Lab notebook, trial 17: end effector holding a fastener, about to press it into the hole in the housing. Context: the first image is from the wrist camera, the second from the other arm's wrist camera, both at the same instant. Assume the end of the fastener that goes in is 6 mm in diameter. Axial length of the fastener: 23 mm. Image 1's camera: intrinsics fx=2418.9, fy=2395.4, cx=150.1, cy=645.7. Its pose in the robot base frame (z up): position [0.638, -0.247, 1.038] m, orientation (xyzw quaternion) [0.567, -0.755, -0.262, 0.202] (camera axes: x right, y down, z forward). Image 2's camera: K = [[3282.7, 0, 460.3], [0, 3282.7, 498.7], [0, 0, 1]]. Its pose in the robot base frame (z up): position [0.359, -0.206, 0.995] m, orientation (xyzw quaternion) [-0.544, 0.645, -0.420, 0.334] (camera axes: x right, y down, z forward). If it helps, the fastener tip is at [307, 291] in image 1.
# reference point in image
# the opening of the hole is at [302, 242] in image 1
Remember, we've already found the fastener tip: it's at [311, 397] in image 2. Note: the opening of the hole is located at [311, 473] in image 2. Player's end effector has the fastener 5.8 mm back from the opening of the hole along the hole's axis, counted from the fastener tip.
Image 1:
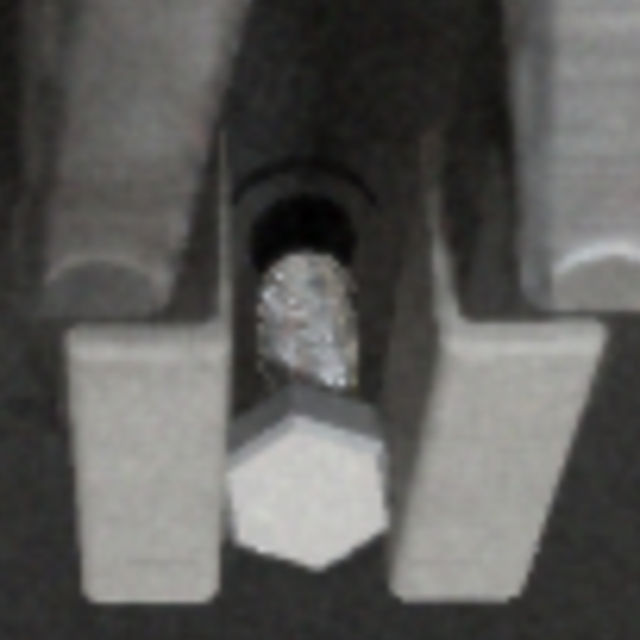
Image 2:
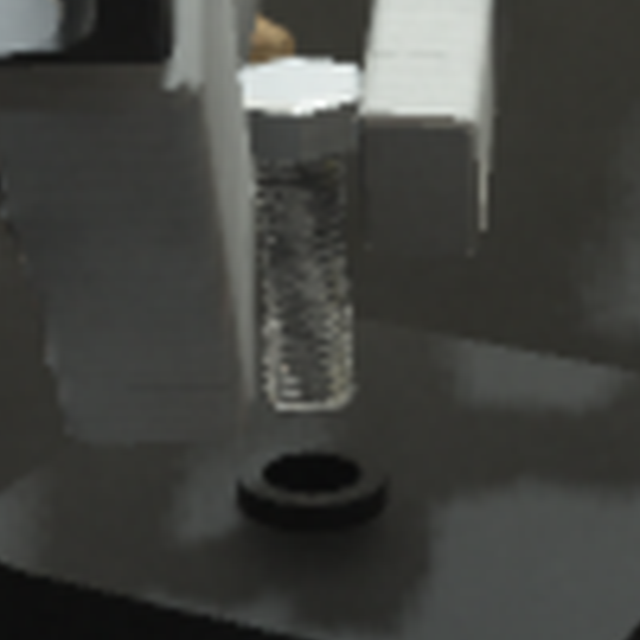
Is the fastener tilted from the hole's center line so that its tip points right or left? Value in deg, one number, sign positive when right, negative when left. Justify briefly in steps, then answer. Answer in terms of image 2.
Tip at [311, 397]
20 mm back along its center line: [295, 116]
If it were straight, that would be at [313, 116]
The difference has a component of 17.8 px left
At about 15.32 px/mm, that's 17.8 / 15.32 = 1.2 mm
Its tail end leans asin(1.2 / 20) = 3° that way, so its tip points right
So: +3
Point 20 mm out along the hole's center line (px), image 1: [322, 412]
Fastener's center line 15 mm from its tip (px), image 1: [307, 424]
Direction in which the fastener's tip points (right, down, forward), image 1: [0.05, -0.63, 0.78]
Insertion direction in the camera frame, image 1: [-0.01, -0.62, 0.78]
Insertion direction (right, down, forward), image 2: [-0.03, 0.91, 0.42]
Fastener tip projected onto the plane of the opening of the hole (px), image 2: [310, 474]
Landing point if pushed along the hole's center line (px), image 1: [301, 246]

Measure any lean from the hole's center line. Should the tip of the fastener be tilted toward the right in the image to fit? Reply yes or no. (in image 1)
no

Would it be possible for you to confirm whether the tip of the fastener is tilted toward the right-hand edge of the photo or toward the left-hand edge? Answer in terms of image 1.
It is tilted toward the right-hand edge.
